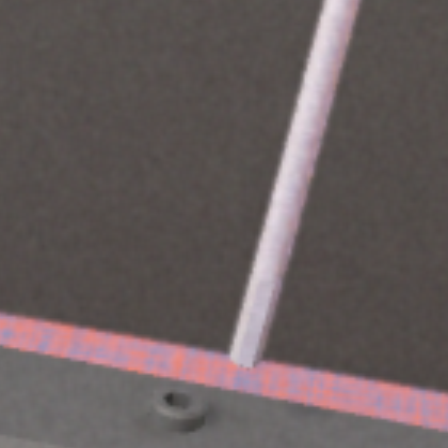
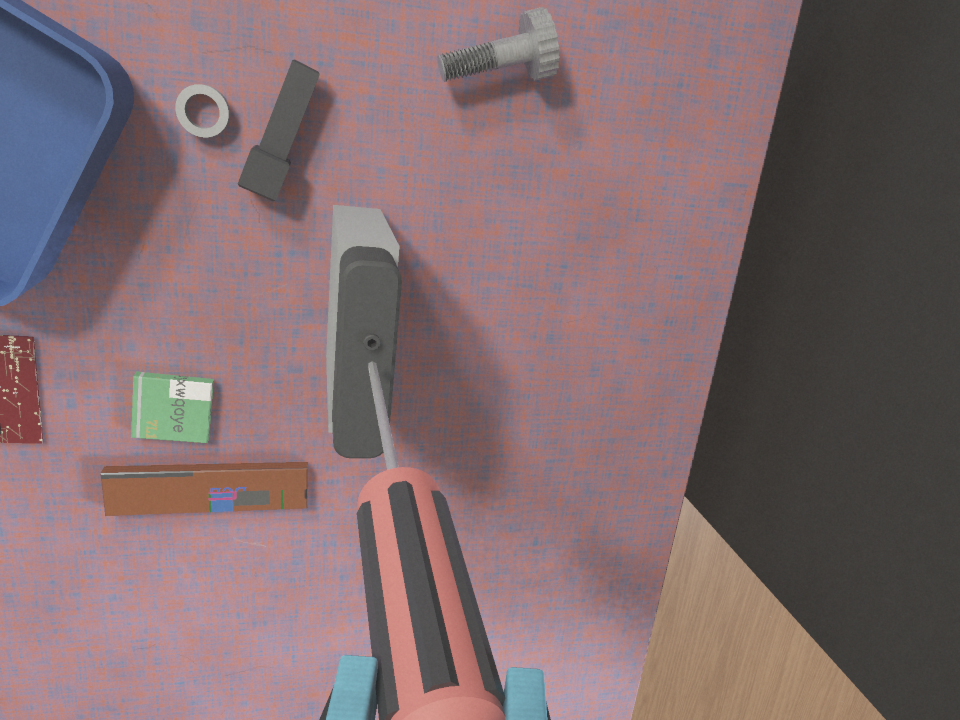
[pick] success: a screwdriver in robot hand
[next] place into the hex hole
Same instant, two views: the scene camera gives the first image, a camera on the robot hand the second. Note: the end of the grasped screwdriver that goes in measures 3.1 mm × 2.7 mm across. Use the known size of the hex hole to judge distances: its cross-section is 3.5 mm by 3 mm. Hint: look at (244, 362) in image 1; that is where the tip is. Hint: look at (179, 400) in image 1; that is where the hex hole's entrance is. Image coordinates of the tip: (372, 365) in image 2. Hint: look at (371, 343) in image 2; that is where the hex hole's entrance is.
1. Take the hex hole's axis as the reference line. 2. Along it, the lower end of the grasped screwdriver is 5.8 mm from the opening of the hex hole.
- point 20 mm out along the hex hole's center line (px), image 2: (376, 364)
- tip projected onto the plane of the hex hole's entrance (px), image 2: (370, 358)
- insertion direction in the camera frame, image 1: [-0.09, 0.87, 0.48]
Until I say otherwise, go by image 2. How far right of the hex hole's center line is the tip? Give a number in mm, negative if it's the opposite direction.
-1.4
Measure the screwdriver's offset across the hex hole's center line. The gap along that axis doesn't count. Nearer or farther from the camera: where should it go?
nearer
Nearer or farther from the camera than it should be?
farther
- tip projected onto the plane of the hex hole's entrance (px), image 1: (235, 410)
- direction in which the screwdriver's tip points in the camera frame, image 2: [-0.23, -0.43, 0.87]
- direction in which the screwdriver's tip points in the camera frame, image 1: [-0.17, 0.87, 0.47]
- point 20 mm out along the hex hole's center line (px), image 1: (207, 226)
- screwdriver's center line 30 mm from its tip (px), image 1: (317, 91)
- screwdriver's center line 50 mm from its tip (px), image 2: (388, 444)
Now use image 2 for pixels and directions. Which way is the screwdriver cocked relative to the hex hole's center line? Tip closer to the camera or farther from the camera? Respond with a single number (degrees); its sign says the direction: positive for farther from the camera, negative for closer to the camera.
-4.7
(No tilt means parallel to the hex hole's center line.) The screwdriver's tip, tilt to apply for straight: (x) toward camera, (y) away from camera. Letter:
y
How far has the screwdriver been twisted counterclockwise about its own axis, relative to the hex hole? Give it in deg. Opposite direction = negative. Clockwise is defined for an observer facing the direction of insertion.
2.3
